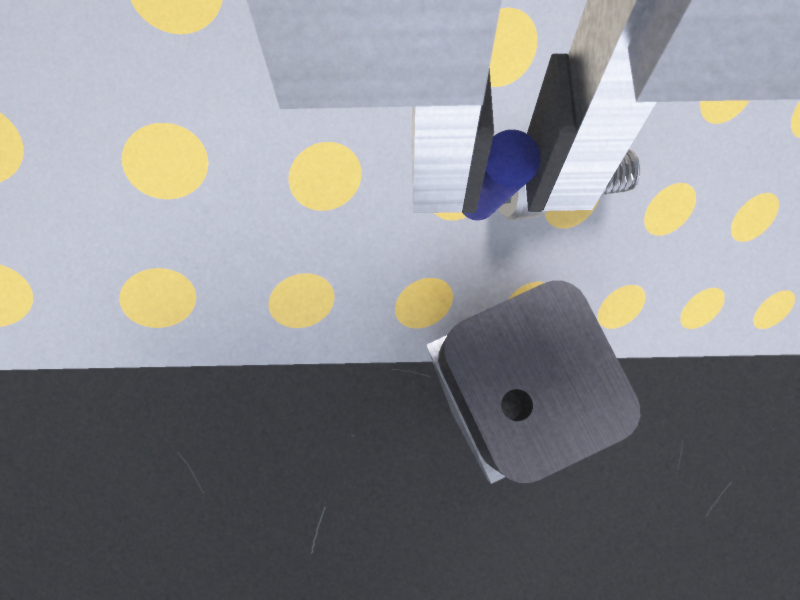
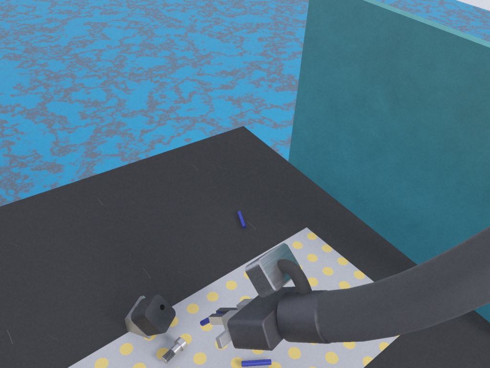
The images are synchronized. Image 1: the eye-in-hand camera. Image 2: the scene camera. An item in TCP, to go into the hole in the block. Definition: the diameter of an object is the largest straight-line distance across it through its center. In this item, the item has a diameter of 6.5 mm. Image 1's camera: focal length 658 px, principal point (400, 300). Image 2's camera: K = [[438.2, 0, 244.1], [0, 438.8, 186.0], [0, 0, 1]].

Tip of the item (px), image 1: (477, 200)
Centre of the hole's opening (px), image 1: (517, 405)
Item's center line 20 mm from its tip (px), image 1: (493, 180)
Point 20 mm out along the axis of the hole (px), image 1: (534, 404)
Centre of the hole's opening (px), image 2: (162, 307)
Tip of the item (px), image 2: (202, 323)
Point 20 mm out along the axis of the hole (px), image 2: (172, 304)
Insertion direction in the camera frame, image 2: [-0.73, 0.32, 0.60]
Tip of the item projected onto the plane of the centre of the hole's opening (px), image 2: (179, 327)
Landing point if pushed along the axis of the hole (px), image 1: (458, 257)
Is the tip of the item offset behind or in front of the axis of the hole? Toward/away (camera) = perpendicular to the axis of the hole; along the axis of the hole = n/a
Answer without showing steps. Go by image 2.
Behind
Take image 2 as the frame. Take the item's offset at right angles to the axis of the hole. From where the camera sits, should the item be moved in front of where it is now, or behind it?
in front
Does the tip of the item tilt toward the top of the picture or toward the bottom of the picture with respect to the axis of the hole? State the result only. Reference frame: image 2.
Down
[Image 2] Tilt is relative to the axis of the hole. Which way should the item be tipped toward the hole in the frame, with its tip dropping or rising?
rising
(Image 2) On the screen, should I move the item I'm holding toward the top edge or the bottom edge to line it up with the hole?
top
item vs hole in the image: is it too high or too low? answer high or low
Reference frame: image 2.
low
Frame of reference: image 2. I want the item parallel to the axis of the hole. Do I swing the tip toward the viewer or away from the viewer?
Toward
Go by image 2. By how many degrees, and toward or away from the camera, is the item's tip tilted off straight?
3 degrees, away from the camera.
